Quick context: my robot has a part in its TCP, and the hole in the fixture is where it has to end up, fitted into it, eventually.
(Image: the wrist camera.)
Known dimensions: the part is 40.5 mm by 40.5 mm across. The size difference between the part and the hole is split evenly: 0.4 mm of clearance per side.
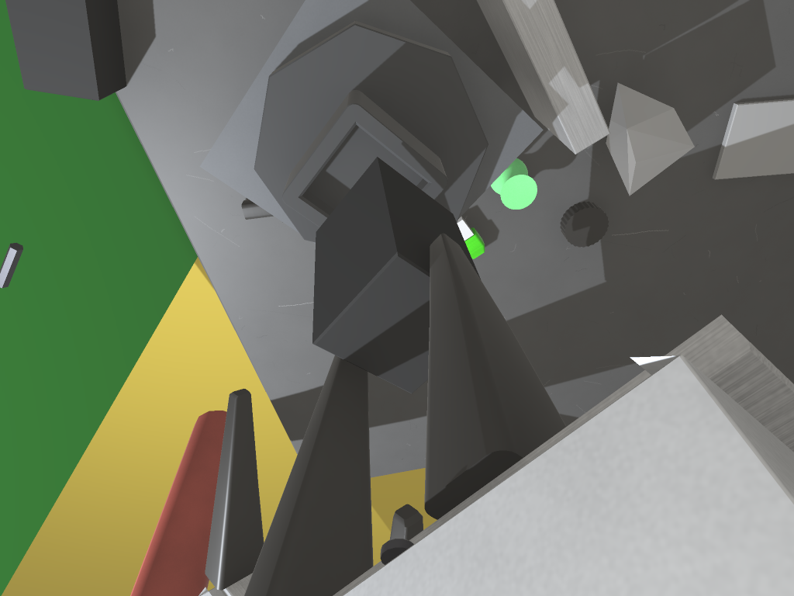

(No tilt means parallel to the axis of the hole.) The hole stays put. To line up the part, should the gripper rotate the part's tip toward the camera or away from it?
Rotate the tip 4° away from the camera.

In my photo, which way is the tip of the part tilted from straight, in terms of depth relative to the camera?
Toward the camera

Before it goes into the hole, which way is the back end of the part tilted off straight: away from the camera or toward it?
The back end is tilted 4° away from the camera.

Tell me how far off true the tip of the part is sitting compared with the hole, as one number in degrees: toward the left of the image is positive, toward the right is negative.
4°

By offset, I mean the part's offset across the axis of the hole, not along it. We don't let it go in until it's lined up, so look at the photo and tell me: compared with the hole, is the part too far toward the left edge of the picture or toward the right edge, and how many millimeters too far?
Toward the right edge, 8.3 mm

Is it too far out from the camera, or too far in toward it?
Too far out from the camera, 2.8 mm.

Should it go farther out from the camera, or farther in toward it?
Farther in toward the camera, 2.8 mm.
